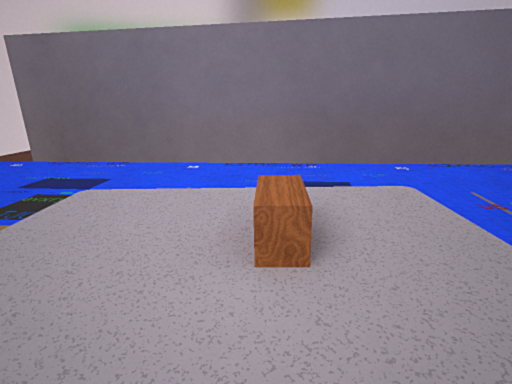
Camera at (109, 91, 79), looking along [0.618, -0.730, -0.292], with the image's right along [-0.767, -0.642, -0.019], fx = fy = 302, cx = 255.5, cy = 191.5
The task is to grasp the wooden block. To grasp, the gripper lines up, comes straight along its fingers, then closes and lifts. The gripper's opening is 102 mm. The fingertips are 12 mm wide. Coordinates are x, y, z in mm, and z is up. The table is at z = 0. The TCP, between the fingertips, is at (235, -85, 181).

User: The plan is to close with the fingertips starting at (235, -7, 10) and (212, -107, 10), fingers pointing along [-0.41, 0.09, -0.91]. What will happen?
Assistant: A finger catches its edge, and pushes it aside.
